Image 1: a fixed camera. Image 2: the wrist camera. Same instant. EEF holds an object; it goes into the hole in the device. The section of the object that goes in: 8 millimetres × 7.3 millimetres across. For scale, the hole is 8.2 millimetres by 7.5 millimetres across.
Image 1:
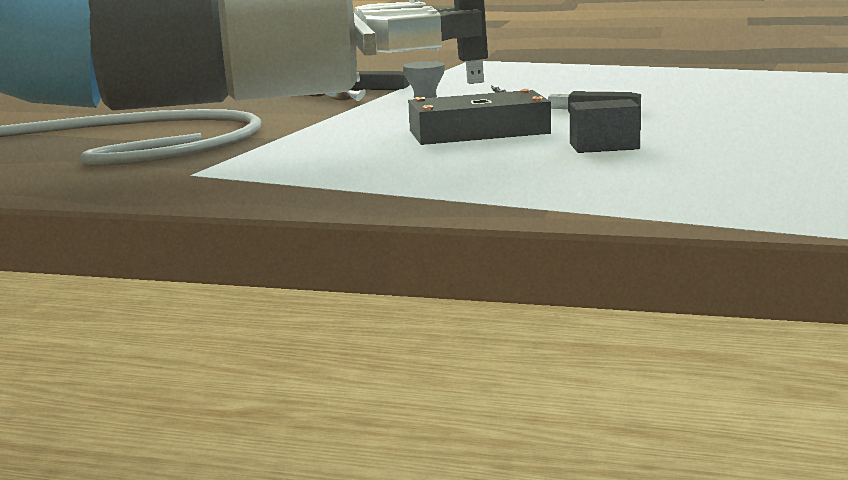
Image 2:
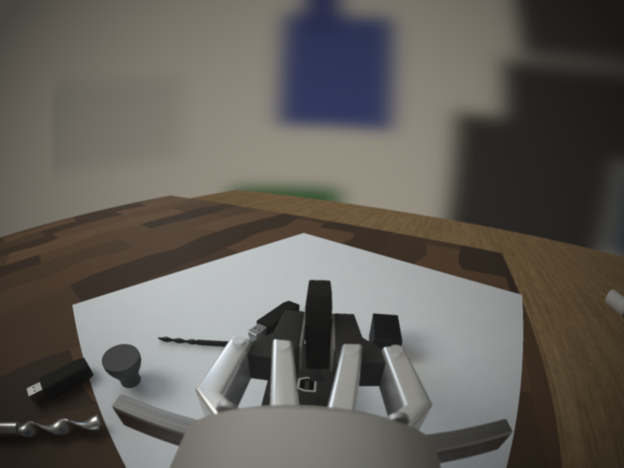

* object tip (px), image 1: [475, 82]
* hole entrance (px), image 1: [480, 101]
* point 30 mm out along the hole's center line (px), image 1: [479, 43]
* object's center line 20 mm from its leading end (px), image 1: [472, 43]
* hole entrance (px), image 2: [306, 384]
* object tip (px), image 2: [317, 375]
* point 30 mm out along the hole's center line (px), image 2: [308, 341]
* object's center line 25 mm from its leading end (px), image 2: [318, 338]
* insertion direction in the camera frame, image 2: [-0.04, 0.95, 0.30]
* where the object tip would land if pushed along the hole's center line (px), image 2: [316, 390]
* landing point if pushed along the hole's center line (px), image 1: [475, 104]
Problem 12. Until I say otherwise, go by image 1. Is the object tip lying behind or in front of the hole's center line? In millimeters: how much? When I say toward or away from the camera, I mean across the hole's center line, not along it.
6 mm in front
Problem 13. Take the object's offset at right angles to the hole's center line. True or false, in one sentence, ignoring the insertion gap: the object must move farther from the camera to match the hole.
True, it must move farther from the camera.
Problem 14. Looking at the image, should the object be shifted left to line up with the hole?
No
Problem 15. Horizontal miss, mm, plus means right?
-3 mm
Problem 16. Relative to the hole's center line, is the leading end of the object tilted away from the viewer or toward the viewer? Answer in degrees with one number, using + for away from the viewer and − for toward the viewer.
-1
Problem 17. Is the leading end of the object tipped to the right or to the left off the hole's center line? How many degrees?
3 deg right
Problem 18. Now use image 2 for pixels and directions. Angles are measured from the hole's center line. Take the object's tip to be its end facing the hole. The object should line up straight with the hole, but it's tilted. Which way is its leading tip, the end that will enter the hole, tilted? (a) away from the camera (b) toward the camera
a
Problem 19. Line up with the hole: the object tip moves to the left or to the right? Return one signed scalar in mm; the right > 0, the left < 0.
-5
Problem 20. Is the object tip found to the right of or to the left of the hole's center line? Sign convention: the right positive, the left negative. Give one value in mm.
5
